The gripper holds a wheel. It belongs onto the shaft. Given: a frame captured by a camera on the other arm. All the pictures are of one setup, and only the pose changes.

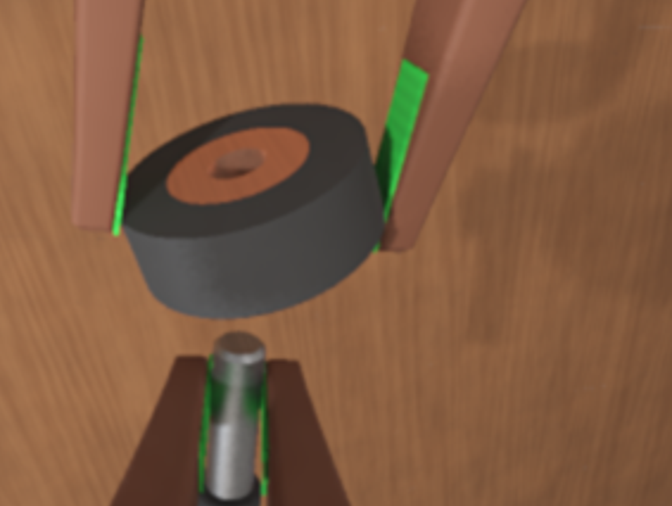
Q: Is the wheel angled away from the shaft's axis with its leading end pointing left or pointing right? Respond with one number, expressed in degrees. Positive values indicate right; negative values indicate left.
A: +19.4
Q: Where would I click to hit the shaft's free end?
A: x=240, y=342
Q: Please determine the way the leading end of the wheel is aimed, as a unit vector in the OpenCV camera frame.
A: [0.29, 0.82, 0.49]

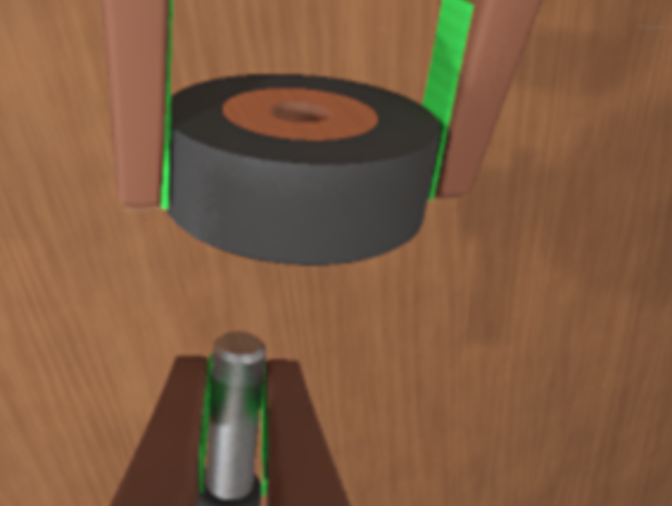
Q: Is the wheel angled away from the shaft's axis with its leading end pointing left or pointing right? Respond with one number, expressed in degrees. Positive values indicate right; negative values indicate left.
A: +0.8
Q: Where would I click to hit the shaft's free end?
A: x=240, y=342
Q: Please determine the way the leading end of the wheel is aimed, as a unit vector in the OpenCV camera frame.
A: [-0.03, 0.89, 0.46]
